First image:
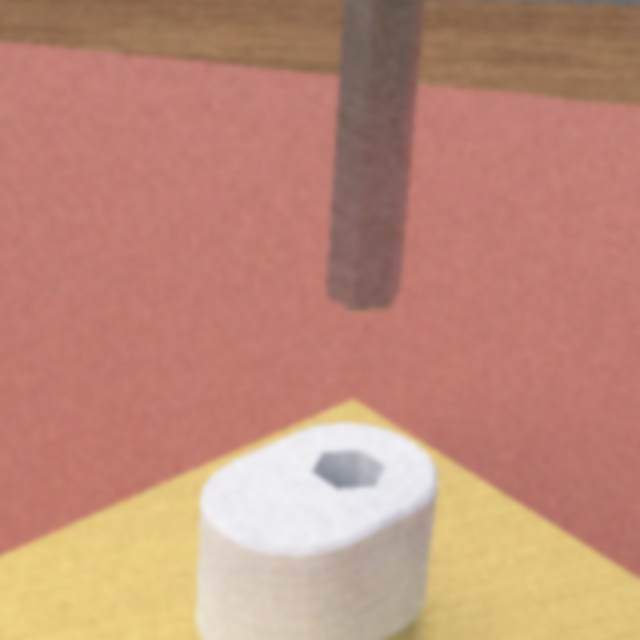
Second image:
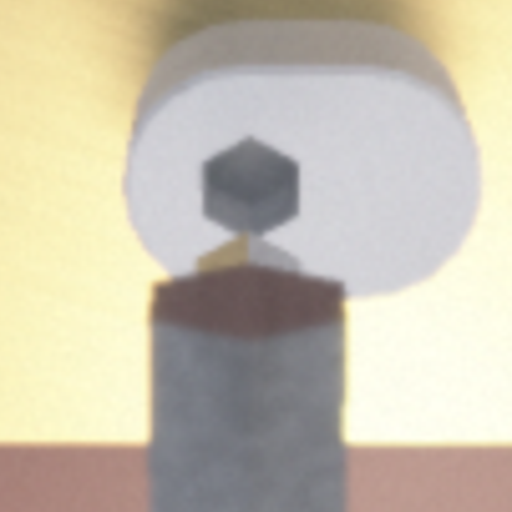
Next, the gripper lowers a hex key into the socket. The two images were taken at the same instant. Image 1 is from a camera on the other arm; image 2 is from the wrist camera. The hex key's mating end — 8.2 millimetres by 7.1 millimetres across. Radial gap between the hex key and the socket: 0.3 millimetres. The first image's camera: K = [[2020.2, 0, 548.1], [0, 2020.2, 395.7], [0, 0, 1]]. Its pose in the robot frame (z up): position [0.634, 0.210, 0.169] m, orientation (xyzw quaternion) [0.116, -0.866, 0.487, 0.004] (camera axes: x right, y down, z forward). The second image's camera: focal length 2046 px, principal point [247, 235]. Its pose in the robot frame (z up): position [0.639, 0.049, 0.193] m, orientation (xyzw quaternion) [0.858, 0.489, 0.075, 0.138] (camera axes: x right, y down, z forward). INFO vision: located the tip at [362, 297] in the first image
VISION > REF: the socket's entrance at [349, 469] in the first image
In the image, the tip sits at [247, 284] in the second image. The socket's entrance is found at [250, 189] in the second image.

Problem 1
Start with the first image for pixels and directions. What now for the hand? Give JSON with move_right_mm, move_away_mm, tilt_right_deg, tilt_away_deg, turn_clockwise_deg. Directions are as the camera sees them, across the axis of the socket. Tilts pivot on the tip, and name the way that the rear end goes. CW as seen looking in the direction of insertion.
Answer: {"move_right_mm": 0.1, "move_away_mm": -0.1, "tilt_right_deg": 0, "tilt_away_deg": 0, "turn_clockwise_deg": 0}
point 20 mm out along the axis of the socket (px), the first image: [361, 317]
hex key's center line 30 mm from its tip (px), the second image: [247, 468]
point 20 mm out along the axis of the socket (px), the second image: [248, 271]
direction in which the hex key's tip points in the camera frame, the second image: [0.00, -0.32, 0.95]
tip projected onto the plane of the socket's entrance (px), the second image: [249, 190]
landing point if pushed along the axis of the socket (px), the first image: [348, 468]
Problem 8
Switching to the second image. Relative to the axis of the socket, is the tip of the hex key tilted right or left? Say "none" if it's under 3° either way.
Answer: none
